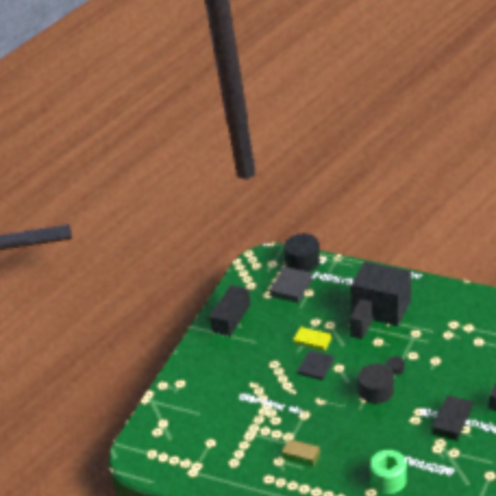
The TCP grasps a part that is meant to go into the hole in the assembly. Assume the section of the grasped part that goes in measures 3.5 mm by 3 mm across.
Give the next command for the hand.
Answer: Swing the part's top 3 degrees right and 3 degrees to the far side, pivoting on its tip. Roll it 6 degrees counterclockwise, as seen from its top. Shift the part 21.8 mm right and 14.4 mm to the near side. Then slide it straight in.

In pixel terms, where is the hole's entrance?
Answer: (387, 462)

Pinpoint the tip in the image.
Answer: (246, 173)

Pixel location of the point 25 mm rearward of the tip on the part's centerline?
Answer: (221, 29)

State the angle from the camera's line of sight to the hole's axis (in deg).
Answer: 42 degrees

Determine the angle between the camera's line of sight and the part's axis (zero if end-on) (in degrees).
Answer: 52 degrees

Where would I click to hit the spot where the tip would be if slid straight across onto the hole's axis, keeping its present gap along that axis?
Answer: (388, 219)

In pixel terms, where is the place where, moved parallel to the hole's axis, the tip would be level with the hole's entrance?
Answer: (272, 414)

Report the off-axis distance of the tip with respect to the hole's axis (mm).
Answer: 26.1 mm
